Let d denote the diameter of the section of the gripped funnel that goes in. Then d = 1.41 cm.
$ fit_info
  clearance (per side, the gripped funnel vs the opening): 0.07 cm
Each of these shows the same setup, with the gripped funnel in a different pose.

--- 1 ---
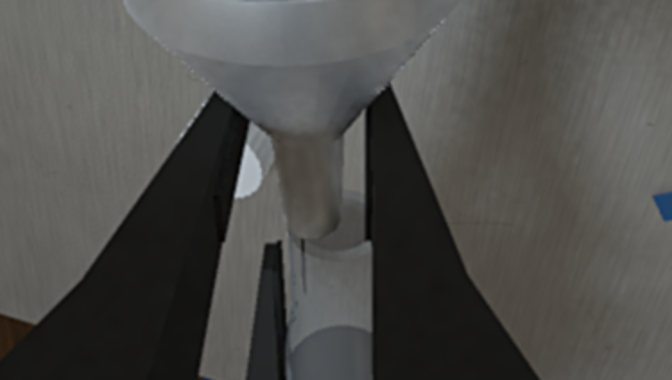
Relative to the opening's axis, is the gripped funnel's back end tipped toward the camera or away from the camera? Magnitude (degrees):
3 degrees toward

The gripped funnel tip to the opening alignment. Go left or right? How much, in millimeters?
5.0 mm right

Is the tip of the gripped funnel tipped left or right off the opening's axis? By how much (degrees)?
1 degree right

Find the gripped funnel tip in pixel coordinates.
(313, 217)

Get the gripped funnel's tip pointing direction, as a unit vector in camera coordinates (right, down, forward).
[-0.01, 0.85, 0.52]

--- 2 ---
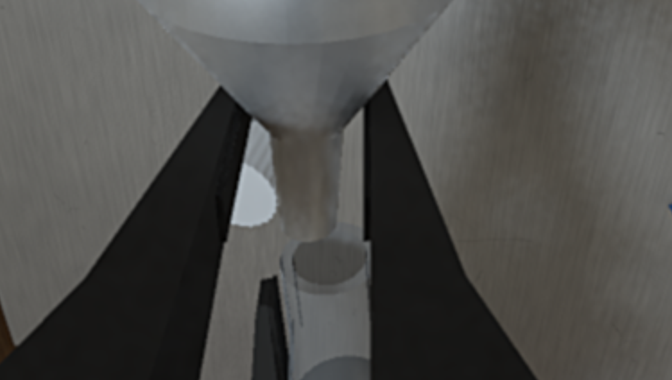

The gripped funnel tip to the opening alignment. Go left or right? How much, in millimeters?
3.4 mm right

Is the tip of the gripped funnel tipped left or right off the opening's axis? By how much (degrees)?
4 degrees left

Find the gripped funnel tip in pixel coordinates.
(309, 221)

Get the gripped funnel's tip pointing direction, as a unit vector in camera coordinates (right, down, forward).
[-0.03, 0.88, 0.47]

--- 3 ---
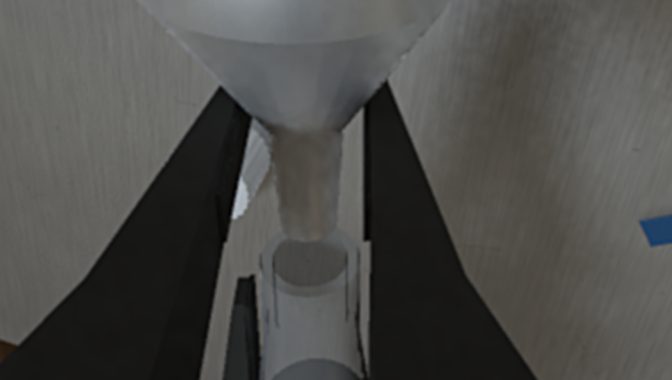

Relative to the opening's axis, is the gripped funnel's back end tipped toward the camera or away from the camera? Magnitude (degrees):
0 degrees

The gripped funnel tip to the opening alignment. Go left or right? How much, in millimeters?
0.0 mm

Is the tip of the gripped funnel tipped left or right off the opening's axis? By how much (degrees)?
0 degrees

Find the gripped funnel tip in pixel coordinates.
(309, 221)

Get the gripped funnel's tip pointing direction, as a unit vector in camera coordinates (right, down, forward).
[-0.03, 0.88, 0.47]

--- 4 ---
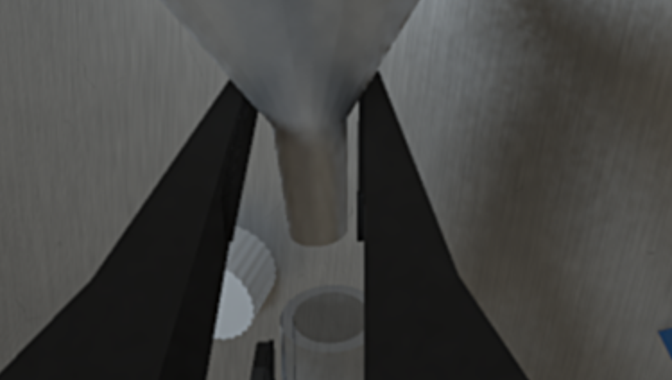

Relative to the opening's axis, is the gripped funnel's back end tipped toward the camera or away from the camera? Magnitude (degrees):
1 degree away

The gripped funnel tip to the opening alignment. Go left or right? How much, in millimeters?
2.4 mm right

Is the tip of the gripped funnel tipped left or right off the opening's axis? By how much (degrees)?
4 degrees right

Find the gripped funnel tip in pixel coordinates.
(318, 230)

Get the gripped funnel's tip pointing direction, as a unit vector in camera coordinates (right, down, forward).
[0.04, 0.95, 0.30]

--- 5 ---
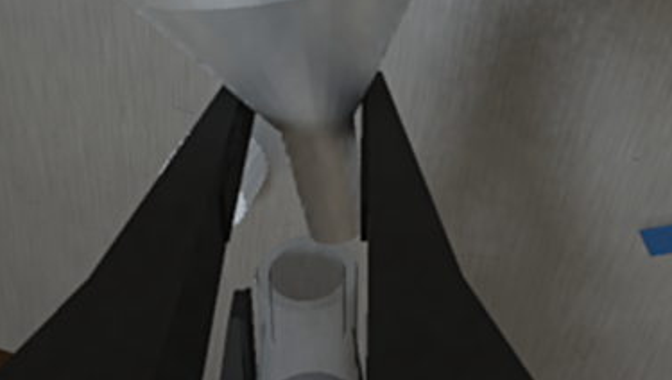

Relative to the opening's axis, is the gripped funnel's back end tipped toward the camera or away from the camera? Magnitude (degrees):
7 degrees away

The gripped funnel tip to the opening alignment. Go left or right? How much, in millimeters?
6.1 mm left

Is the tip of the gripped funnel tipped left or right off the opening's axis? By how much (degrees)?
9 degrees right

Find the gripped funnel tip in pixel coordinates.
(337, 226)

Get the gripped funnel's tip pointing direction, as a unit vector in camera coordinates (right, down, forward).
[0.14, 0.92, 0.35]

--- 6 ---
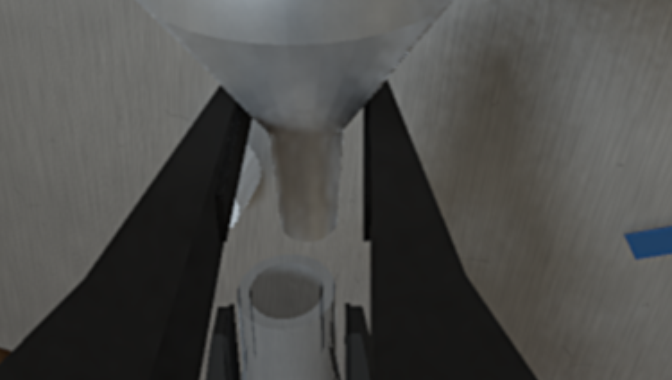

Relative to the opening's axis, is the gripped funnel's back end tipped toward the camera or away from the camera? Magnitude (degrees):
0 degrees

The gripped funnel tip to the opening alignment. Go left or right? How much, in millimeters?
5.1 mm left

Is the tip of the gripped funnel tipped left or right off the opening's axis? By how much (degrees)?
0 degrees

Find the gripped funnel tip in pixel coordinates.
(309, 221)

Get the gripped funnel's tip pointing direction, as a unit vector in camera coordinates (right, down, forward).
[-0.03, 0.88, 0.47]

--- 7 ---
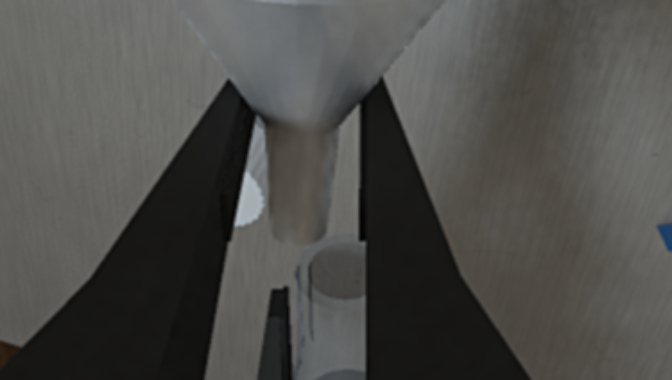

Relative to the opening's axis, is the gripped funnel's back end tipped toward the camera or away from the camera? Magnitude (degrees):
7 degrees away

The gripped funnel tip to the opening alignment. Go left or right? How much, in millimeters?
9.2 mm right

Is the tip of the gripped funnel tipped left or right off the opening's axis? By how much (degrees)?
3 degrees left

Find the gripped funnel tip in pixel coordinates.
(298, 227)

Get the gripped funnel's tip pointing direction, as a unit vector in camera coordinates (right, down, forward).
[-0.07, 0.93, 0.36]

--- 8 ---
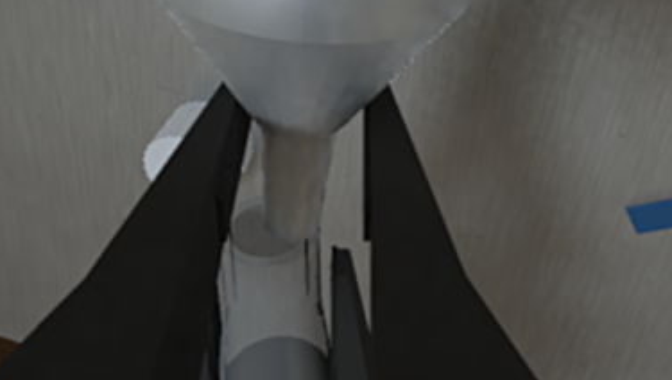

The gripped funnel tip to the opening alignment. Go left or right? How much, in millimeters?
4.6 mm left

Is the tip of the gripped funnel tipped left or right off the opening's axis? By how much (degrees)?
5 degrees left

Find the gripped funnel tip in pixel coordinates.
(291, 221)

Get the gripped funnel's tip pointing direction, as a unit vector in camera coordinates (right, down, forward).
[-0.12, 0.88, 0.45]
